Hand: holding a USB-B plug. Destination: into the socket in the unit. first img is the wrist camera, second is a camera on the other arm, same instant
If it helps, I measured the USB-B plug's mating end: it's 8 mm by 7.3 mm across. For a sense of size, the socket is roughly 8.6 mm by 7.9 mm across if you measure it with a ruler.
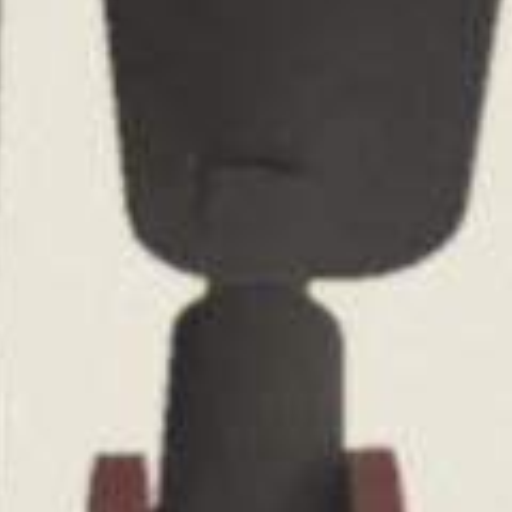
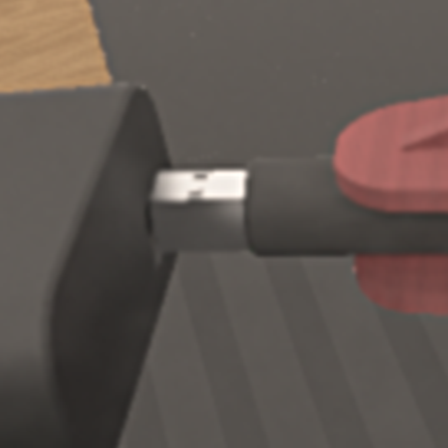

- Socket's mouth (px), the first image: (243, 194)
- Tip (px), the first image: (262, 202)
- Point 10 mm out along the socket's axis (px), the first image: (246, 299)
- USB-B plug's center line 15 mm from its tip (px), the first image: (255, 366)
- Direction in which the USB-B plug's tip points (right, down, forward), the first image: [0.04, -0.78, 0.63]
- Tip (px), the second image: (158, 210)
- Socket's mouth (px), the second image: (157, 222)
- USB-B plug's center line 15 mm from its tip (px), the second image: (275, 207)
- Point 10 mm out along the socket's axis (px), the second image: (234, 217)
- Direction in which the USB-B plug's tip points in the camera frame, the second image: [-0.99, 0.01, 0.12]
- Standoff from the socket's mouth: 0.04 cm
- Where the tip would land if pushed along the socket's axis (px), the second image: (155, 210)
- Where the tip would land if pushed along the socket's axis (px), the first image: (262, 198)
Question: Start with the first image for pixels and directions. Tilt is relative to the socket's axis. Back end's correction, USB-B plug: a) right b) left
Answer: a
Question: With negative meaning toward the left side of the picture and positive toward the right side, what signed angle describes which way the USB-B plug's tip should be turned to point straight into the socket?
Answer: -3°
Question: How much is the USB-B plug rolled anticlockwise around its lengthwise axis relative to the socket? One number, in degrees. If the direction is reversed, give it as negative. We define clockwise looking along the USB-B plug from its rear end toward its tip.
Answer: 0
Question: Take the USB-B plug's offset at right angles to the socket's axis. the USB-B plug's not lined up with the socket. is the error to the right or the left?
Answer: to the right
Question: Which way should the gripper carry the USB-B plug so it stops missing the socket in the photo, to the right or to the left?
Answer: It should carry it to the left.
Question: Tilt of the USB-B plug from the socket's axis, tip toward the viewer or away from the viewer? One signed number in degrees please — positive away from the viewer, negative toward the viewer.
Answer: 0
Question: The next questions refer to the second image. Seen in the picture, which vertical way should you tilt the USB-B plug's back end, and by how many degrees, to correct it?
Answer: Up, 3°
